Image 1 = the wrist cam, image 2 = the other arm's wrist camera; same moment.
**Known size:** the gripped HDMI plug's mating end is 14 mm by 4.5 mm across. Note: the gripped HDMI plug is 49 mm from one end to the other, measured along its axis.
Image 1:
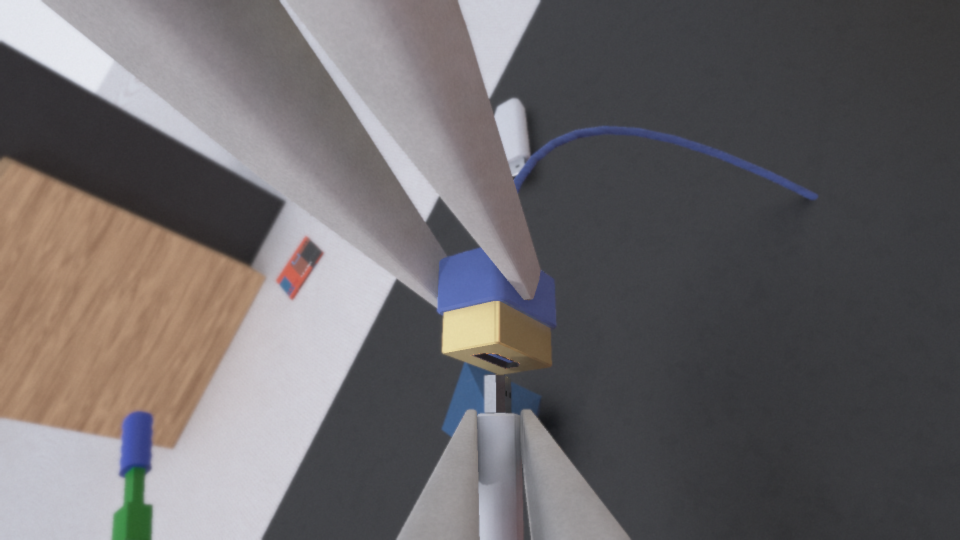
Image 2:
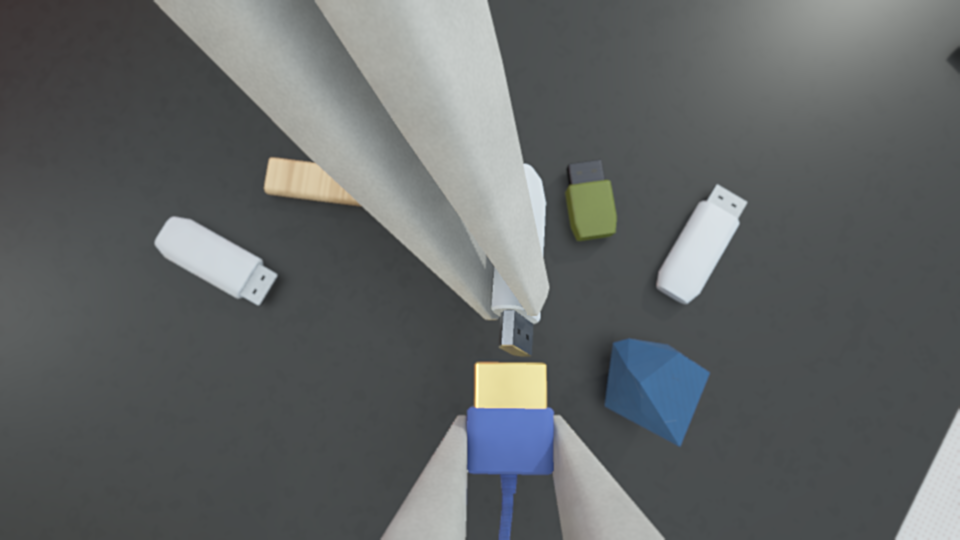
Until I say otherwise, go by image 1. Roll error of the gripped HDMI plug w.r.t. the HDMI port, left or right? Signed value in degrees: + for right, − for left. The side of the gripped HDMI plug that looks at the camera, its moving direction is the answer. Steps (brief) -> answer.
Across its tip, its midline runs from [489, 377] to [508, 376]
Matched to the HDMI port, that would run from [491, 377] to [506, 376]
So it's rolled about 23° right
So: 23
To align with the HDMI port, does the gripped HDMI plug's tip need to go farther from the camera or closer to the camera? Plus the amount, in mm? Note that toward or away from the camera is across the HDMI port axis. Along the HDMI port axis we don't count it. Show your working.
Image 1: tip at [498, 376], HDMI port at [498, 360]
Image 2: tip at [513, 351], HDMI port at [509, 365]
Let g be the gap along the axis, d the offset away from image 1's camera, and s the offset to the right in image 1
s ≈ 0.0 mm
In image 1 it looks 3.9 mm out along the axis: 0.97 g + 0.26 d = 3.9
In image 2 it looks 1.2 mm across the axis (right is positive): 0.52 d - 0.85 s = 1.2
Solving: g = 3.4 mm, d = 2.3 mm
So: 2.3 mm closer
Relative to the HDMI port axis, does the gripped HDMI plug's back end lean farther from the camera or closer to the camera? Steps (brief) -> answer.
If it were straight, the gripped HDMI plug would be seen about 77° from end-on
It's seen about 84° from end-on
Its back end leans 84 - 77 = 7° farther from the camera, so its tip points closer to the camera
So: farther
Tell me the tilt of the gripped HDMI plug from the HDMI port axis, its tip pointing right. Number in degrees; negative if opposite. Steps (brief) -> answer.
Tip at [498, 376]
30 mm back along its center line: [500, 507]
If it were straight, that would be at [499, 508]
The difference has a component of 1.7 px right
At about 4.38 px/mm, that's 1.7 / 4.38 = 0.4 mm
Its back end leans asin(0.4 / 30) = 1° that way, so its tip points left
So: -1
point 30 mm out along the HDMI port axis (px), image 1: [499, 491]
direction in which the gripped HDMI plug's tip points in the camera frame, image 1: [-0.01, -0.97, 0.26]
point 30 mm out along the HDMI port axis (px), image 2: [509, 246]
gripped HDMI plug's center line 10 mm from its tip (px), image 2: [516, 312]
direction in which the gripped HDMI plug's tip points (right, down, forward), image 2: [-0.08, 0.95, -0.30]
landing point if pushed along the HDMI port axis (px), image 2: [513, 365]
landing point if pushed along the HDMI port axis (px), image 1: [498, 362]
